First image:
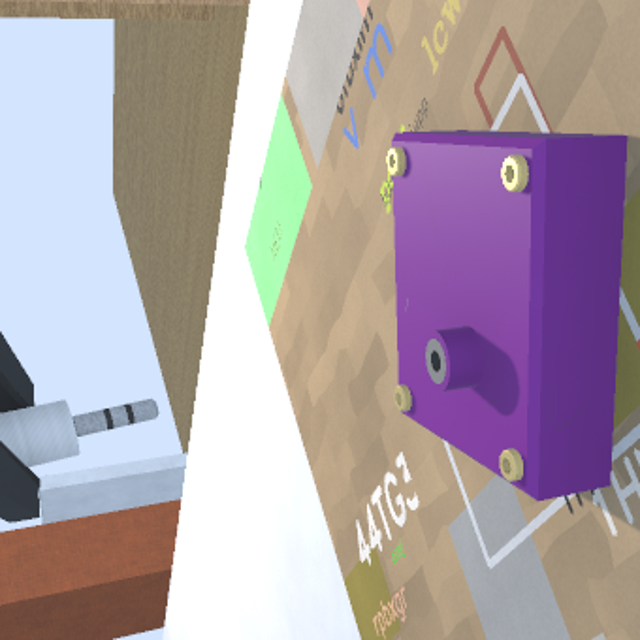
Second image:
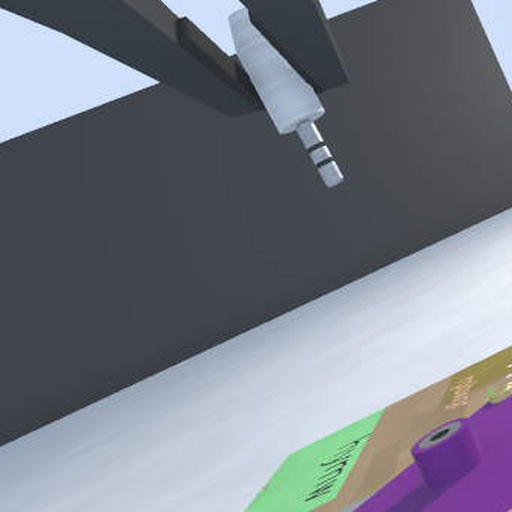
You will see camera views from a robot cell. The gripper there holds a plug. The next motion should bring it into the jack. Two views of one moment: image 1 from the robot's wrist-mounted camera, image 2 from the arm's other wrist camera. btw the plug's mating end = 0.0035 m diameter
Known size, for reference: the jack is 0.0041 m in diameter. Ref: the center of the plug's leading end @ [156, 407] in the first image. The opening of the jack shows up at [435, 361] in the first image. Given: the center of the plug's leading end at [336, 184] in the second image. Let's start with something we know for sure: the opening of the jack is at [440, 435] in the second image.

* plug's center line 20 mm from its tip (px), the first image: [33, 436]
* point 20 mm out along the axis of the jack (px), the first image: [336, 375]
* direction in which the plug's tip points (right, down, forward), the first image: [0.87, -0.24, 0.42]
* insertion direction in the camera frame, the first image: [0.91, -0.16, 0.39]
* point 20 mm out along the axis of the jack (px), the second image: [398, 336]
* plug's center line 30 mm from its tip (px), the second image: [264, 52]
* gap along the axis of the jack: 51.8 mm
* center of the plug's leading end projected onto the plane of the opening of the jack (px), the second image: [441, 430]
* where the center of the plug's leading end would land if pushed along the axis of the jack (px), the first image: [431, 368]

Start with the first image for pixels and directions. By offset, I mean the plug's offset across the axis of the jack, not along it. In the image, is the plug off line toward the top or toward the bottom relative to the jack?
Toward the bottom

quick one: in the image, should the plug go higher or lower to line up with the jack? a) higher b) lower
a

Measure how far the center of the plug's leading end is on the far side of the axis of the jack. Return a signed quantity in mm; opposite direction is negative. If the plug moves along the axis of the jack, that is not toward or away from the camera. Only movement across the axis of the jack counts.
2.4

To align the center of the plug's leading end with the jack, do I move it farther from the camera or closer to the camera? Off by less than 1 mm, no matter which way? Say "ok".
closer

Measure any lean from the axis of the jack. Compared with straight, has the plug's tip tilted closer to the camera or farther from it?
Farther from the camera.

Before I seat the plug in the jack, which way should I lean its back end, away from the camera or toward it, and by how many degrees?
Away from the camera, by 2 degrees.

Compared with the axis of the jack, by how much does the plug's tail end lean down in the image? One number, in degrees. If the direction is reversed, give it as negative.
5

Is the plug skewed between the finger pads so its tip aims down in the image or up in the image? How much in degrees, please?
up, 12°
